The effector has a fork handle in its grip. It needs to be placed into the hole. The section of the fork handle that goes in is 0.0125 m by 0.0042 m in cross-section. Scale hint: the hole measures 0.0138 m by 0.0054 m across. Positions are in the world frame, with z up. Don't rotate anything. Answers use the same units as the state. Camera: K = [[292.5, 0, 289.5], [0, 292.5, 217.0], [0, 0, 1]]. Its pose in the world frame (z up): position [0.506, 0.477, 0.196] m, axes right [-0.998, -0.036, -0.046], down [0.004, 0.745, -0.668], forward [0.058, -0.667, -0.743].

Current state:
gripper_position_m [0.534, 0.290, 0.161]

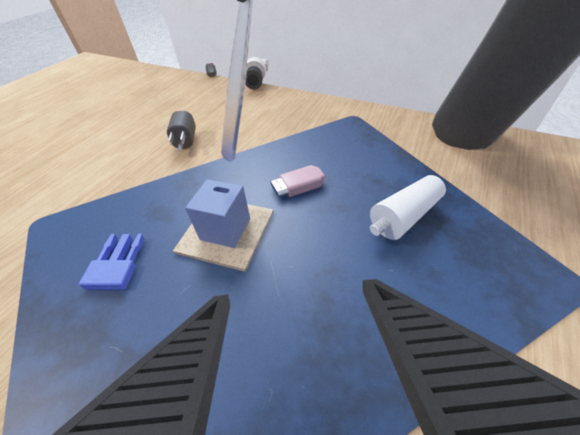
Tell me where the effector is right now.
[0.534, 0.290, 0.161]

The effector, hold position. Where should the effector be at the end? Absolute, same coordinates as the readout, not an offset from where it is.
[0.534, 0.290, 0.161]

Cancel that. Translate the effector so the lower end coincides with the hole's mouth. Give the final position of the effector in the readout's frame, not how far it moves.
[0.541, 0.302, 0.141]
